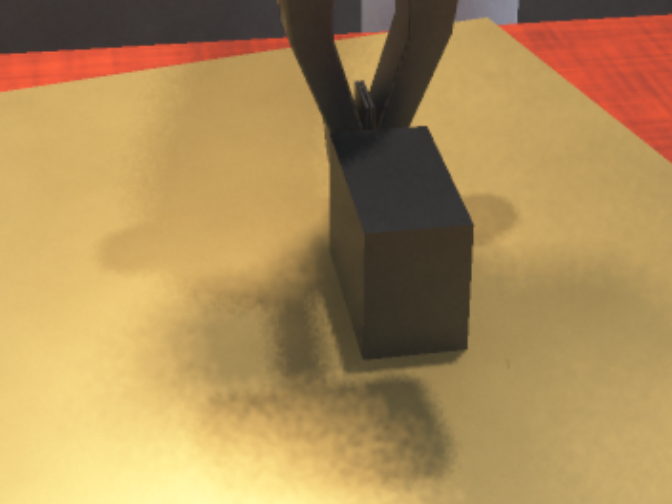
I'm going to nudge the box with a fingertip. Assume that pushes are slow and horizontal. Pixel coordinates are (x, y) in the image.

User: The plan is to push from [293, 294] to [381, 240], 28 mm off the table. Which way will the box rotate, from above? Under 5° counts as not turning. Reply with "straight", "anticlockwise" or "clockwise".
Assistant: anticlockwise
